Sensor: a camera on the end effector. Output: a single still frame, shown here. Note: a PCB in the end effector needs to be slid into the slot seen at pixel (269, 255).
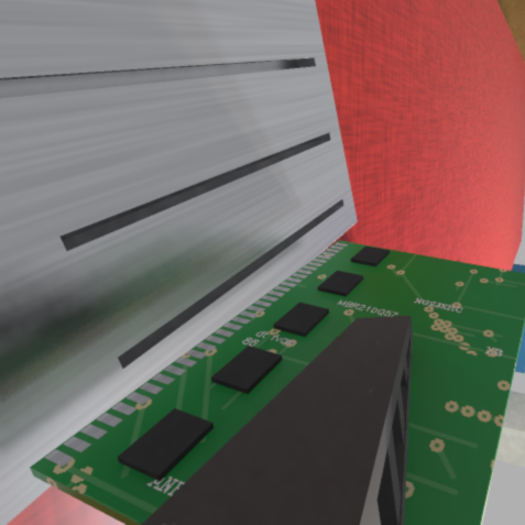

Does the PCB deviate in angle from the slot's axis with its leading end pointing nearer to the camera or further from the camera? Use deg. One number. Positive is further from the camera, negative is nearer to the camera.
-2
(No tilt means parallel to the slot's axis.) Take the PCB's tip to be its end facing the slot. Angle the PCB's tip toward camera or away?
away
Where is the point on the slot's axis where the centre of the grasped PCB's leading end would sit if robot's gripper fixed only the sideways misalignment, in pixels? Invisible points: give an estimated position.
(287, 256)
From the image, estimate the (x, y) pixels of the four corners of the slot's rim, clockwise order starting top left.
(121, 354), (341, 199), (343, 206), (126, 366)
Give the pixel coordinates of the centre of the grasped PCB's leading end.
(244, 312)
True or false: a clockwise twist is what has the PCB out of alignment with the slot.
True
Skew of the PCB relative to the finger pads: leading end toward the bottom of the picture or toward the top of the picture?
up
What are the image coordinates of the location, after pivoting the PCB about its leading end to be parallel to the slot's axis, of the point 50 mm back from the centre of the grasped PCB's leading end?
(483, 340)
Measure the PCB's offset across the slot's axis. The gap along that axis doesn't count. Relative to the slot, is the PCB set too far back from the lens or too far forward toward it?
Too far forward toward the lens, 10.0 mm.
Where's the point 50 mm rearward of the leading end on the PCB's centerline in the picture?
(481, 374)
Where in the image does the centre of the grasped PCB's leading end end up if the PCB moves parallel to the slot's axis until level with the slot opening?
(224, 310)
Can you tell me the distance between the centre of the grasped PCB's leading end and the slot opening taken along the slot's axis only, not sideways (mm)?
5.4 mm
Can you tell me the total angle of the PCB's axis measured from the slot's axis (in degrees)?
7°
